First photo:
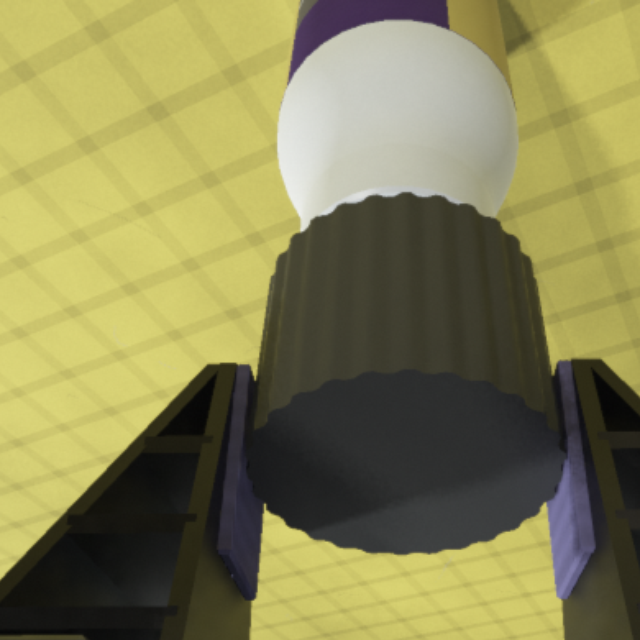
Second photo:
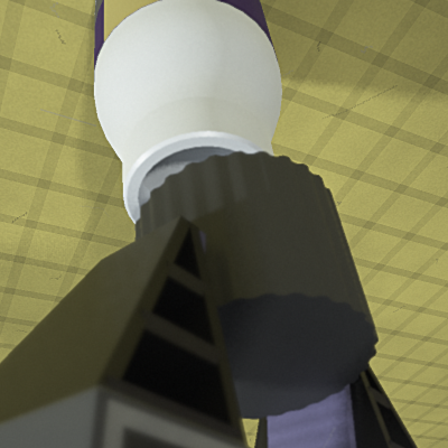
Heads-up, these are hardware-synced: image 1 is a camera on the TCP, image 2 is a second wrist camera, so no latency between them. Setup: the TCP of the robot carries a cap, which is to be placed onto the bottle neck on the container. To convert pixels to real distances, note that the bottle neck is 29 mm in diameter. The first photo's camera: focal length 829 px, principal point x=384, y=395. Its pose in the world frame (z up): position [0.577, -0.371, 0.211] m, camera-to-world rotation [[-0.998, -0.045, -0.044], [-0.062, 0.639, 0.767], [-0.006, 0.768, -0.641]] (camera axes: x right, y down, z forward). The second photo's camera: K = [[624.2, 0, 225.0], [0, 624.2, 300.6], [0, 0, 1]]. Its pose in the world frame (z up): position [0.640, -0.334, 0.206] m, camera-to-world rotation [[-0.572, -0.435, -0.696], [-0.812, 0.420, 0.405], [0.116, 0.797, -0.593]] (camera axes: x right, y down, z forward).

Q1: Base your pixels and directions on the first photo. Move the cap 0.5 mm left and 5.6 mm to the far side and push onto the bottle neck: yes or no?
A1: Yes. It's already straight, so go ahead.
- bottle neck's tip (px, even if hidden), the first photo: x=398, y=272
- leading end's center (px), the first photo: x=402, y=302
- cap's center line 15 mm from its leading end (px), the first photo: x=403, y=391
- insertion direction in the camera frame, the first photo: [0.01, -0.77, 0.64]
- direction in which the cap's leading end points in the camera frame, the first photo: [0.01, -0.76, 0.65]
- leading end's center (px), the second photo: x=236, y=230
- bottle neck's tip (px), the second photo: x=202, y=197
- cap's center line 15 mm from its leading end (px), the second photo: x=248, y=300
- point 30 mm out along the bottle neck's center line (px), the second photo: x=221, y=331
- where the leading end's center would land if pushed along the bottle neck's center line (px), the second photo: x=227, y=182
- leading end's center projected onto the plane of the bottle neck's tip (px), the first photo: x=402, y=242

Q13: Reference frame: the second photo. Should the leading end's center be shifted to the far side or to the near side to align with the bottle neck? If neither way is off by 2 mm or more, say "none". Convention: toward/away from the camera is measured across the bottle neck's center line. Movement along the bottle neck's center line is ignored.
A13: far side
